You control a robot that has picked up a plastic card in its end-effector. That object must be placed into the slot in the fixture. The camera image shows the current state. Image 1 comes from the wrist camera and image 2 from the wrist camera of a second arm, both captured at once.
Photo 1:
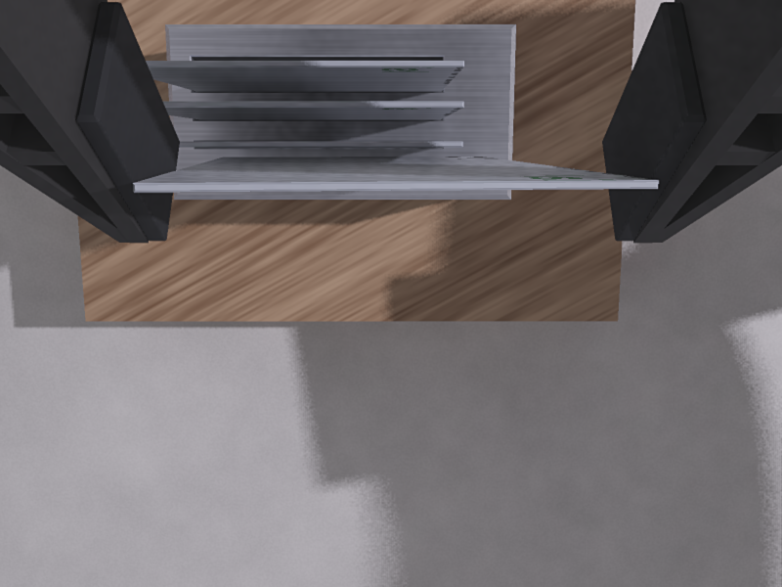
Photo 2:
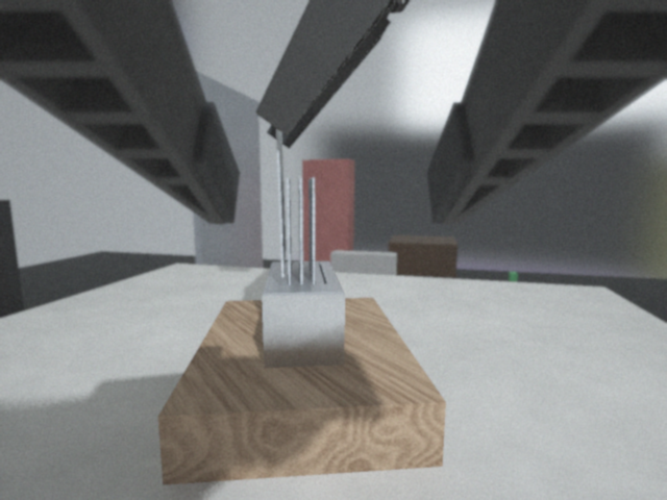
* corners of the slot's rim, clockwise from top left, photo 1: (195, 56), (438, 56), (438, 62), (196, 62)
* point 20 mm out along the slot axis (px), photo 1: (307, 48)
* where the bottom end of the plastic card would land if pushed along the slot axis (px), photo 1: (355, 158)
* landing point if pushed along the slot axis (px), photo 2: (284, 276)

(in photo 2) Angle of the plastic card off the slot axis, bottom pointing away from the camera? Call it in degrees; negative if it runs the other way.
+6
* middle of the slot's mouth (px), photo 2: (322, 272)

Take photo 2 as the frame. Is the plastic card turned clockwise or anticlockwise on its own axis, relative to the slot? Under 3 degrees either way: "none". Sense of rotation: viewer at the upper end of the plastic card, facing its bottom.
none
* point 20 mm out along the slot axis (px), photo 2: (322, 236)

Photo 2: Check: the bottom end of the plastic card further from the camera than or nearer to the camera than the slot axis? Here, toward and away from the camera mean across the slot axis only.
nearer
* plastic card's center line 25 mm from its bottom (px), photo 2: (282, 214)
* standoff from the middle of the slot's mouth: 8 mm

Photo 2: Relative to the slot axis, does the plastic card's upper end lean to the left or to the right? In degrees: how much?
left, 1 degree

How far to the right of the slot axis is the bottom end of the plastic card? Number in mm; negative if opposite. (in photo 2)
-21
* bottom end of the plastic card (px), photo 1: (354, 158)
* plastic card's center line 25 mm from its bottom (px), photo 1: (362, 163)
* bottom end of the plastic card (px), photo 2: (284, 260)
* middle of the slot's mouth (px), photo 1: (317, 59)

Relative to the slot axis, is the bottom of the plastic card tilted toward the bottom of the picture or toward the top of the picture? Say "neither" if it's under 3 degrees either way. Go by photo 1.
neither

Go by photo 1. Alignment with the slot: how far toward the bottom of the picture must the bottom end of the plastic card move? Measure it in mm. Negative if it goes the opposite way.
-21

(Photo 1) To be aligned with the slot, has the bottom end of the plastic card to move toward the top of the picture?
yes
